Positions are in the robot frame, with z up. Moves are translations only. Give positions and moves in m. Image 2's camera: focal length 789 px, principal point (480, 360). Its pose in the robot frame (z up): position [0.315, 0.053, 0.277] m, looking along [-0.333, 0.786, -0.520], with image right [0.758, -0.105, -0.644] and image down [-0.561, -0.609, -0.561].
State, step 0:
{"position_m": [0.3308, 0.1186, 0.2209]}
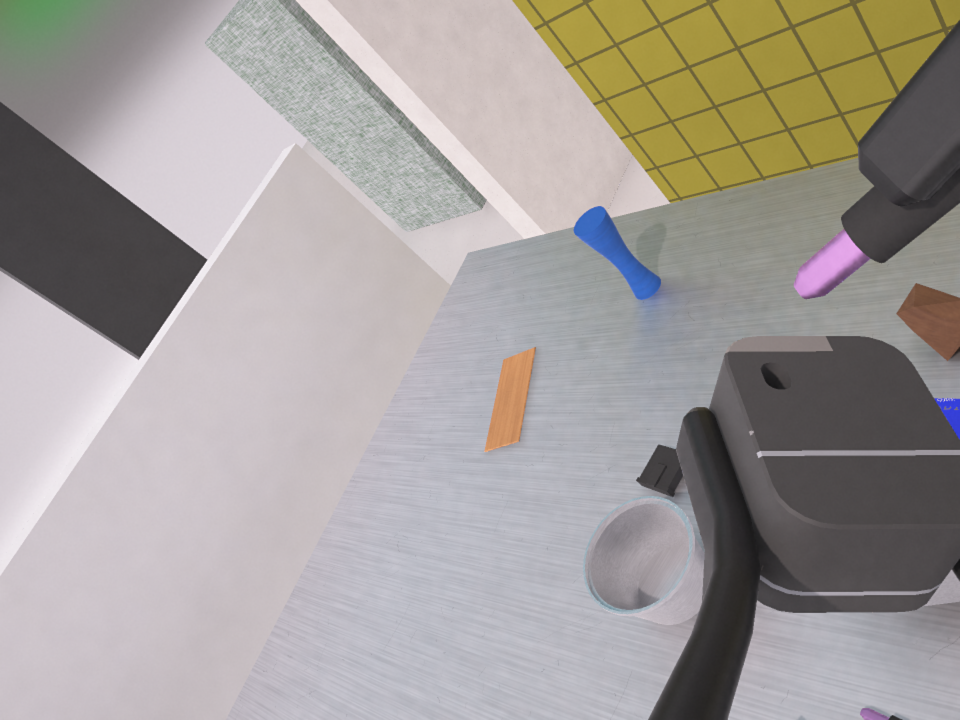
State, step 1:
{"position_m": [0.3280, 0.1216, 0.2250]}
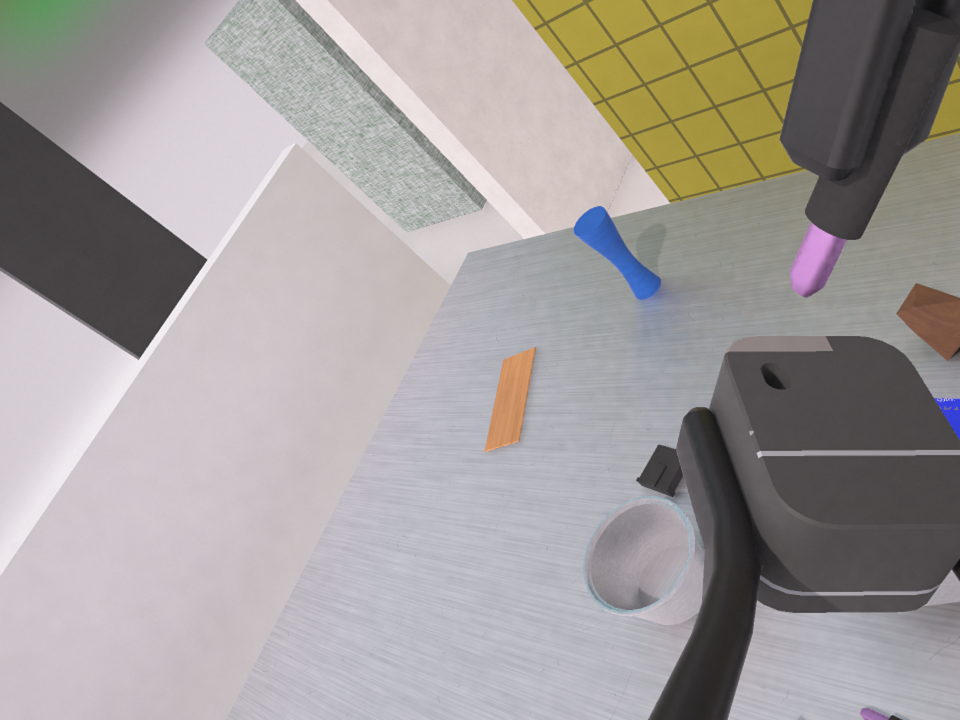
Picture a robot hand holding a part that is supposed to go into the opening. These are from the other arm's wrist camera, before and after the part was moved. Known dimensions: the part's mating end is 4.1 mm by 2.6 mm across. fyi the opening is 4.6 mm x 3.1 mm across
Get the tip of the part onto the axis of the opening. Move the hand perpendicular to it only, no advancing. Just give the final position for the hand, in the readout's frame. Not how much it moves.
[0.3278, 0.1204, 0.2251]
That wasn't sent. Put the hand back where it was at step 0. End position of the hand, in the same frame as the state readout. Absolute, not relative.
[0.3308, 0.1186, 0.2209]
